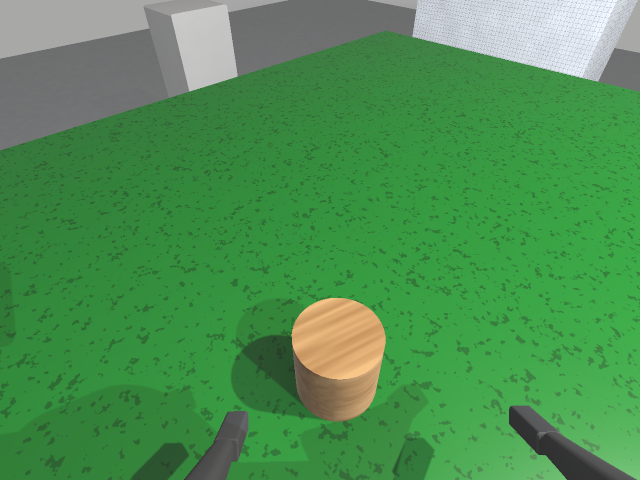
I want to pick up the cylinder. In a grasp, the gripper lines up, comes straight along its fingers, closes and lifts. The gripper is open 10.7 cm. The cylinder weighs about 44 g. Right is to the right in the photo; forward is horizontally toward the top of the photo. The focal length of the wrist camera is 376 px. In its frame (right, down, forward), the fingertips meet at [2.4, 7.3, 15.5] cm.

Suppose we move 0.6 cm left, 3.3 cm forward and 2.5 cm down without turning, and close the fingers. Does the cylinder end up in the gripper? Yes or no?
Yes

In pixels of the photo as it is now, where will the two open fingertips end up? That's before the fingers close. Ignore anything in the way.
[253, 374] and [458, 370]

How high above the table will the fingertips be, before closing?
2.0 cm
